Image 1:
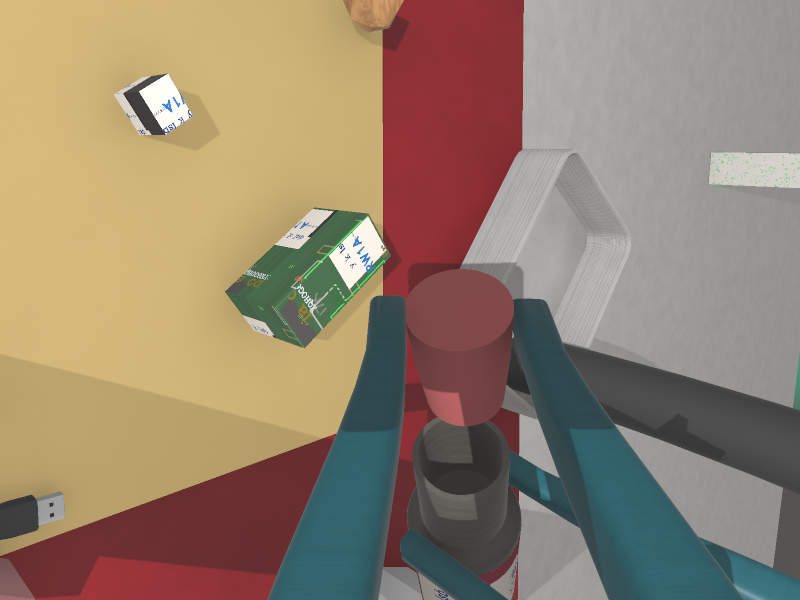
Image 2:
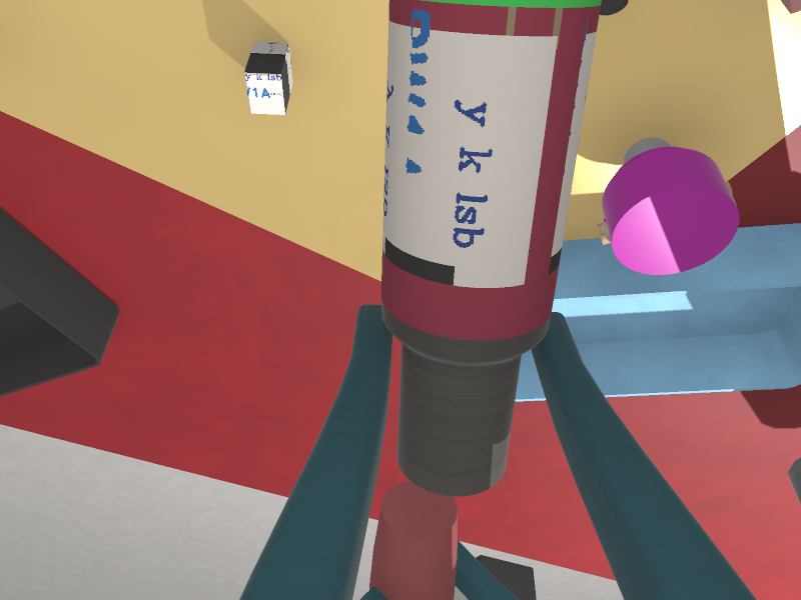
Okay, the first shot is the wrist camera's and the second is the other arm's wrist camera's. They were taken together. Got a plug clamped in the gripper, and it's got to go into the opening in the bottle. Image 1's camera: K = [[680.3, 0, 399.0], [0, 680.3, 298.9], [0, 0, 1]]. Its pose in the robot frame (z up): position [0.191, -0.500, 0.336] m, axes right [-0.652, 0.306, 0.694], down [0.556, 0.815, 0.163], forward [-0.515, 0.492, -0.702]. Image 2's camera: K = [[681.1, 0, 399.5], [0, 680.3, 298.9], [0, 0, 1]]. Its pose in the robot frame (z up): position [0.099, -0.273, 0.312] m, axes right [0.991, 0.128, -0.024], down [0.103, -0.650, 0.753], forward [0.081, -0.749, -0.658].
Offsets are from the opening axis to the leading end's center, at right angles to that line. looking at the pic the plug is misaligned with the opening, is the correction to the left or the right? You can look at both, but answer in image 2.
to the right

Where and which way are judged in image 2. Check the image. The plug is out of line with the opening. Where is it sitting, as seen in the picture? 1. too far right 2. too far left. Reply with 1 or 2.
2

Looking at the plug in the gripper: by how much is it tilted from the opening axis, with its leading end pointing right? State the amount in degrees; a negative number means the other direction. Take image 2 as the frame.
1

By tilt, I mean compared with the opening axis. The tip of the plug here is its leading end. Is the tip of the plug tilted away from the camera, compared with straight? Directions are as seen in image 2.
No

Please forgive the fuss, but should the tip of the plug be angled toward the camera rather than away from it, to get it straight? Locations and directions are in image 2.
No

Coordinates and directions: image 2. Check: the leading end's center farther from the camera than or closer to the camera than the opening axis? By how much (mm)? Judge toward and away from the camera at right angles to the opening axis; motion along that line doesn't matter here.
1.7 mm farther

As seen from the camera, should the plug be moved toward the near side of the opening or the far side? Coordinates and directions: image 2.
near
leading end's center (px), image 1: (465, 392)
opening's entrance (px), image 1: (460, 454)
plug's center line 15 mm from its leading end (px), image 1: (461, 347)
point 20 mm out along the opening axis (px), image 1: (458, 406)
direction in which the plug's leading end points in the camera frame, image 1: [0.12, 0.67, 0.73]
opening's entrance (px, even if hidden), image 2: (451, 457)
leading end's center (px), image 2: (419, 508)
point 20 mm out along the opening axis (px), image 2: (444, 530)
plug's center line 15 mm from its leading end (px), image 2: (414, 555)
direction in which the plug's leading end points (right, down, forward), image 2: [0.05, -0.86, -0.50]
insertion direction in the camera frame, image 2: [0.04, -0.89, -0.46]
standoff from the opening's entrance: 16.0 mm
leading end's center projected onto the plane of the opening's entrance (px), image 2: (423, 449)
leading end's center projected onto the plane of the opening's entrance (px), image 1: (466, 431)

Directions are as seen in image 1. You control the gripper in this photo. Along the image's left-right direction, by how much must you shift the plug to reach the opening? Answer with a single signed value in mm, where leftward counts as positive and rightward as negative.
+1.5 mm

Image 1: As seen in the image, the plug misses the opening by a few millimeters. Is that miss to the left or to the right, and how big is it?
To the right, 1.5 mm
